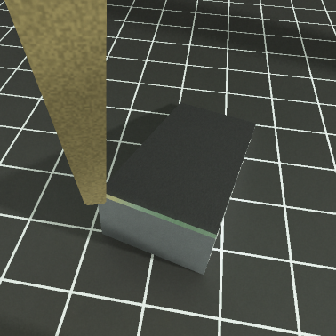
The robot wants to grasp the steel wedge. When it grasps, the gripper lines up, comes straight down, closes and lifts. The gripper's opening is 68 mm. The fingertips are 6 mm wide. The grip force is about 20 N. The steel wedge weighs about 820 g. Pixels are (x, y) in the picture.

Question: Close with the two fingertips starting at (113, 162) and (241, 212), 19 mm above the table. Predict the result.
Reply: It's held firmly, and lifts cleanly.
